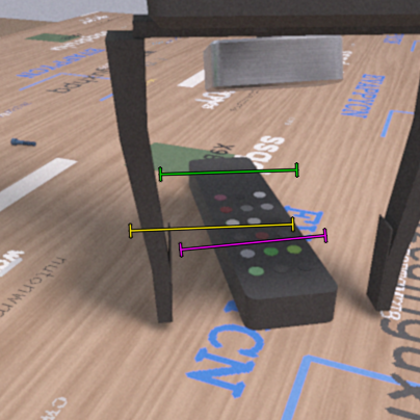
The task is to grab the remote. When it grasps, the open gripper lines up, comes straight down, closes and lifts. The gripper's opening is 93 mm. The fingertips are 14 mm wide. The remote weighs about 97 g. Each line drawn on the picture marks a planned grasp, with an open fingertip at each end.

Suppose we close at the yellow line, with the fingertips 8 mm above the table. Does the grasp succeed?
Yes.
